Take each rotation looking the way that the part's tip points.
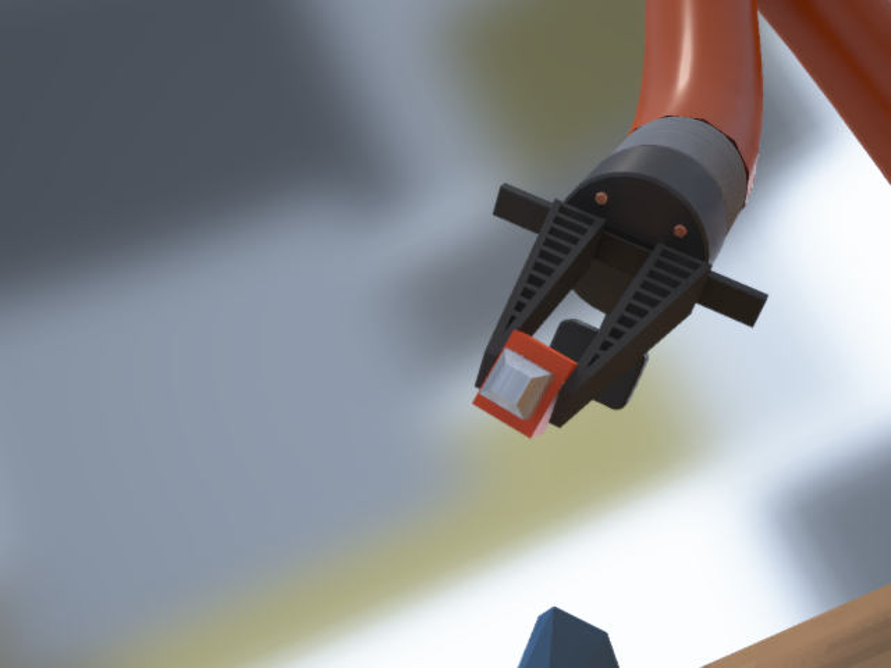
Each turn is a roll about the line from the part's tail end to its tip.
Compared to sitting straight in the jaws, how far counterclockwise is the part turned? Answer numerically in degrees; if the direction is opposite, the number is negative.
+5.0
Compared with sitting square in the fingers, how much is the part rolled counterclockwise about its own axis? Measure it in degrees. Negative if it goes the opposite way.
+5.0
